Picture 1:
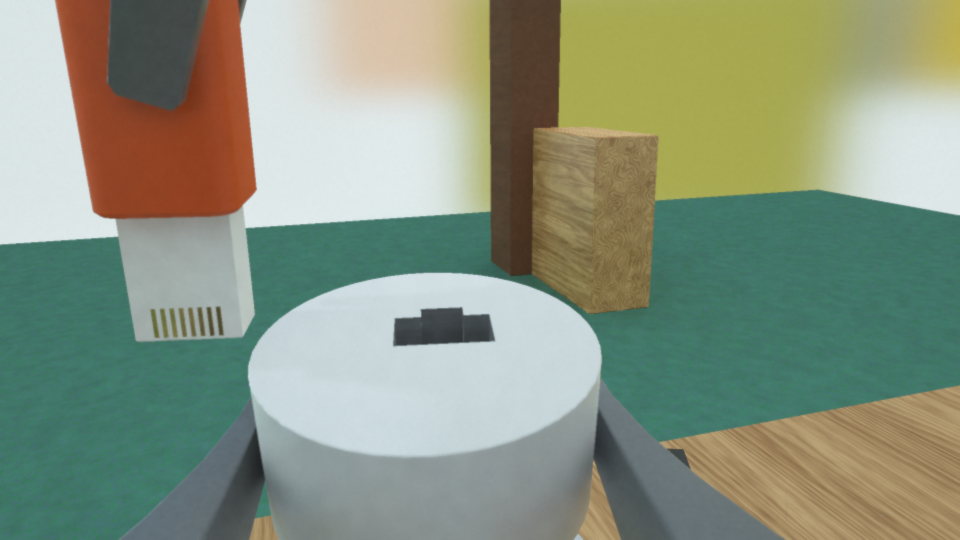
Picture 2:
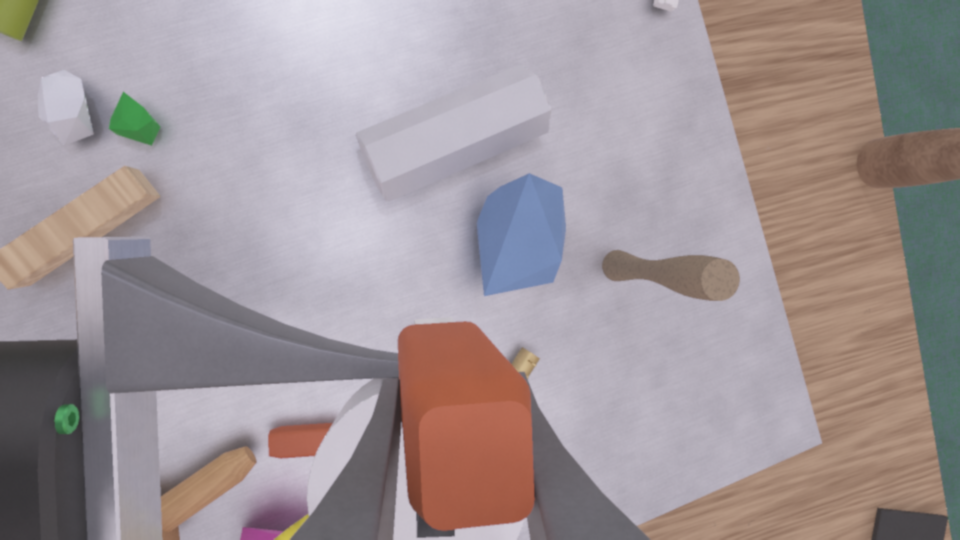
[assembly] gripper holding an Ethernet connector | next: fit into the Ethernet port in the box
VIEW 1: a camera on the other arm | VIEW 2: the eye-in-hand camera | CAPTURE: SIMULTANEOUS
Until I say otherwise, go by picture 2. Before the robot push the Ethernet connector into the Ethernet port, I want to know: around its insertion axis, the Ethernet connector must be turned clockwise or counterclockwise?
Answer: Clockwise
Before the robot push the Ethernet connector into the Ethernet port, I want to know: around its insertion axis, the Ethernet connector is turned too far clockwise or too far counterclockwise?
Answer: Too far counterclockwise
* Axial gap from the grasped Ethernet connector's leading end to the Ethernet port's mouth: 1.3 mm
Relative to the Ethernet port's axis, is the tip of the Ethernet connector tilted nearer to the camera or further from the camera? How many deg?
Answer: 0°
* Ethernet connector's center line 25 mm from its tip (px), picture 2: (447, 384)
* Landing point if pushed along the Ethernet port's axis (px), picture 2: (434, 348)
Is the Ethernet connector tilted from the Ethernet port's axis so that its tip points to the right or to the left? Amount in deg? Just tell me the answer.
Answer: 5° left
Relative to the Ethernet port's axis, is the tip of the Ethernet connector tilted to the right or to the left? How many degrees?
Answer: 5° left
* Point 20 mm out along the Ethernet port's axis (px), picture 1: (439, 169)
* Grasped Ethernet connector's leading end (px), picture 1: (198, 328)
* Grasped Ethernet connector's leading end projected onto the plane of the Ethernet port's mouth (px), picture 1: (200, 338)
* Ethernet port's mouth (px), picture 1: (443, 329)
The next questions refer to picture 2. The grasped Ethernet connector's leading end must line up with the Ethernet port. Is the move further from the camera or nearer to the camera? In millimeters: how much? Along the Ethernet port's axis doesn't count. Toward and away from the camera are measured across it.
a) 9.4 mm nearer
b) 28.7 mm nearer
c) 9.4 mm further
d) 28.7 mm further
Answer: d
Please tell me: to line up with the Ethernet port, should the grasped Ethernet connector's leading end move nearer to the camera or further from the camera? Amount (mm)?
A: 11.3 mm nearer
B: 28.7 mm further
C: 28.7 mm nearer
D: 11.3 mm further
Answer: B
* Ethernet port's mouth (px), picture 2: (435, 505)
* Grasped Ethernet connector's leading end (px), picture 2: (434, 350)
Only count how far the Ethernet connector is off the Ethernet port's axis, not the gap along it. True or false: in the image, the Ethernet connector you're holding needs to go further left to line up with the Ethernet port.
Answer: False
